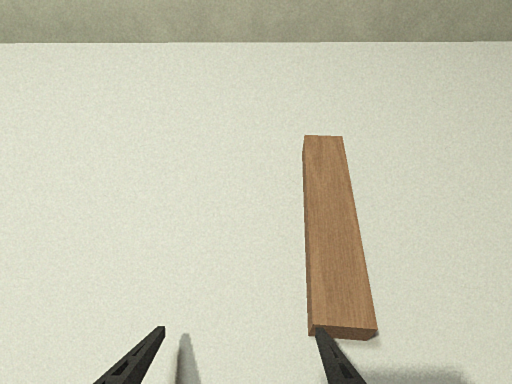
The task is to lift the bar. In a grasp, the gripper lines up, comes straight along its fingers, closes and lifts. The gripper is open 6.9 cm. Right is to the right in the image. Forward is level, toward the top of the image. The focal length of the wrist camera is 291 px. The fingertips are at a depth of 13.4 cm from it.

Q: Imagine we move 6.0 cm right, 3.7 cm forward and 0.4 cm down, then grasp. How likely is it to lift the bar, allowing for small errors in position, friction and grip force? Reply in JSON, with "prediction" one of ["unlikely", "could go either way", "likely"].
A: {"prediction": "likely"}

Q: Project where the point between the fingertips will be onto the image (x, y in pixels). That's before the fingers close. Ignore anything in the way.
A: (351, 262)
